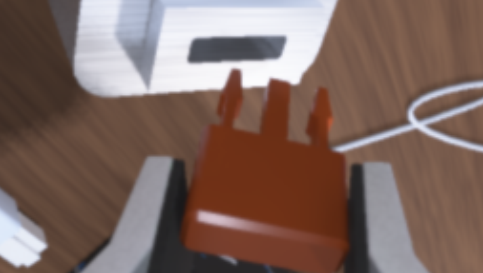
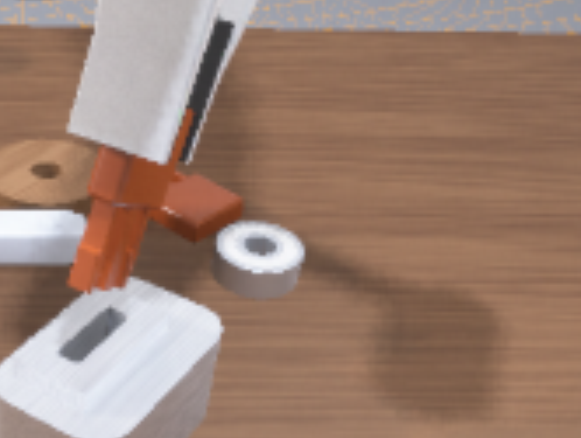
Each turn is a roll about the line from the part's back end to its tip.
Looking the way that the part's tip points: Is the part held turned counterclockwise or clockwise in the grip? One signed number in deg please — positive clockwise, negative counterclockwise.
14

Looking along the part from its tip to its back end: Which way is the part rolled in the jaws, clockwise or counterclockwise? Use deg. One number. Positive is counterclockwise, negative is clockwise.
14
